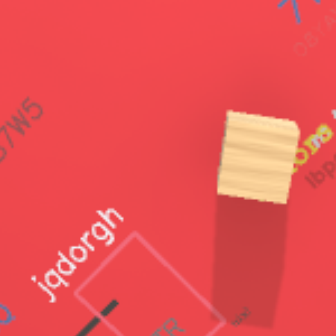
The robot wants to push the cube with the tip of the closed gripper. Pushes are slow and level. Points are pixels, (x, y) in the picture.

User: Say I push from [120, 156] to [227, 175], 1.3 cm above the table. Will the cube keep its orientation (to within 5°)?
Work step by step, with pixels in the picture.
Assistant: In the picture, it goes mostly right.
The center of mass is at [256, 156].
The push's line passes below the center of mass.
Pushing right, below the center of mass, turns it counterclockwise.
Answer: No
